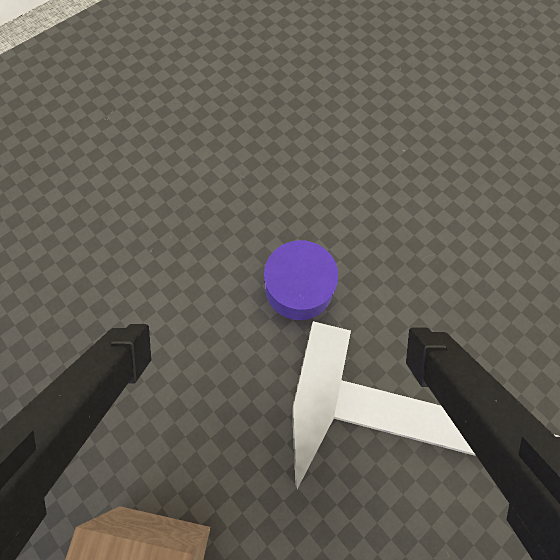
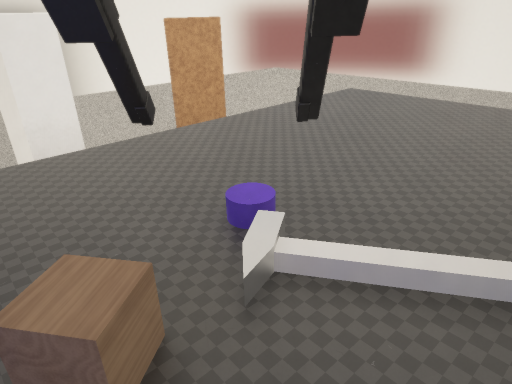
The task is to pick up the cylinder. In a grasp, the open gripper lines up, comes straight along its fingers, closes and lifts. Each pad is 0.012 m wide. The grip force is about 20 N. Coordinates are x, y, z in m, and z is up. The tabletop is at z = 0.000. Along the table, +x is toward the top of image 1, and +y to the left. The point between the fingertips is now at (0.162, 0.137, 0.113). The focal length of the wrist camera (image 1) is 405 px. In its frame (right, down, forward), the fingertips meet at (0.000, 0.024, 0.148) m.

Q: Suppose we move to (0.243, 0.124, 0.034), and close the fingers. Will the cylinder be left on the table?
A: Yes.

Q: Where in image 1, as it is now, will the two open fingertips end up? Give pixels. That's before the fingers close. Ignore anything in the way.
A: (223, 238) and (375, 240)

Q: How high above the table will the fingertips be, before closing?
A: 0.034 m
